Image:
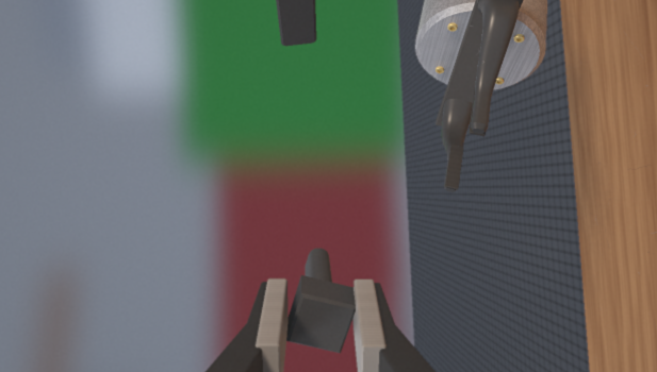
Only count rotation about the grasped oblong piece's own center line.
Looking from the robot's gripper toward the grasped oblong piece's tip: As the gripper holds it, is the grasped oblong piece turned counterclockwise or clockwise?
Clockwise
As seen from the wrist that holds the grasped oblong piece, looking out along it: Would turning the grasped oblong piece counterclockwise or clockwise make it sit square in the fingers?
Counterclockwise
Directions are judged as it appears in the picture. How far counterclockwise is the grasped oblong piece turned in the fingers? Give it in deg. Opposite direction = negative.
-16.2
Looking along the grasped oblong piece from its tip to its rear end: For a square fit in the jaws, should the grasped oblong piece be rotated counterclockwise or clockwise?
Clockwise
